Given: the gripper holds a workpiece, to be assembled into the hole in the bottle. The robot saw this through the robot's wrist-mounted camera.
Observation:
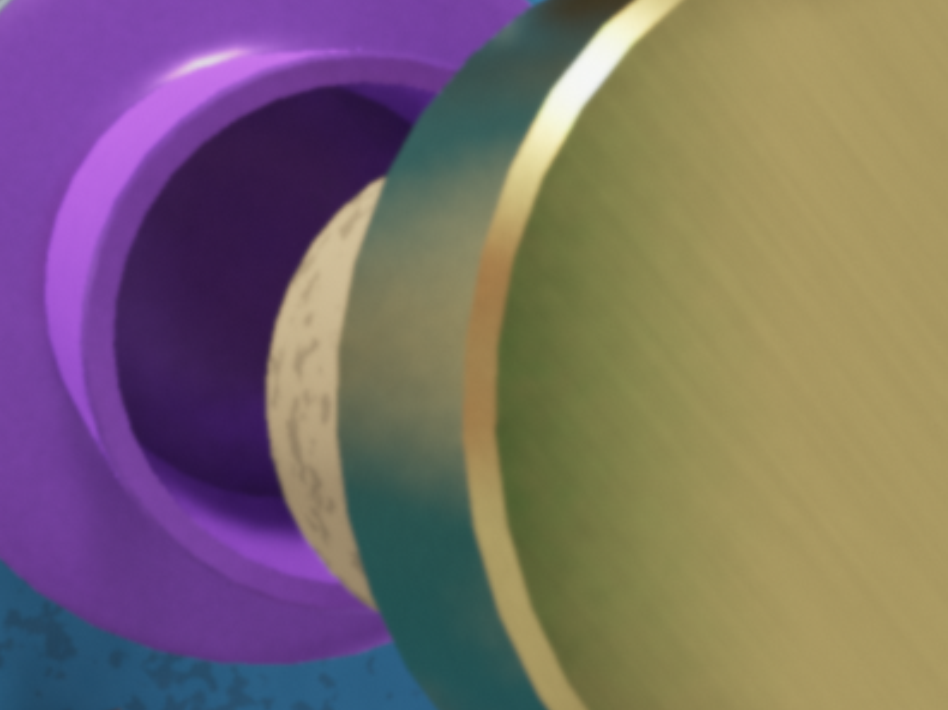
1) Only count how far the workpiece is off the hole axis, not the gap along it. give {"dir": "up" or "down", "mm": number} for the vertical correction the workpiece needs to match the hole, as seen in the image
{"dir": "up", "mm": 2}
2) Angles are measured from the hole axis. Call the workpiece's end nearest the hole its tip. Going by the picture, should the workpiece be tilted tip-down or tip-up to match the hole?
tip-up
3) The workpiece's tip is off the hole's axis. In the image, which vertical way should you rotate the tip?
Up
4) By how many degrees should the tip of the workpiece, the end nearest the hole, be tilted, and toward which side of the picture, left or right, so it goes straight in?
16.8° to the right
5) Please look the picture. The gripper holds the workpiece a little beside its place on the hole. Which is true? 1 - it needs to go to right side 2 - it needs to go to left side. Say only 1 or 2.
2
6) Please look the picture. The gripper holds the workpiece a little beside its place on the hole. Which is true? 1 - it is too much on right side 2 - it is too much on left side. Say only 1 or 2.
1
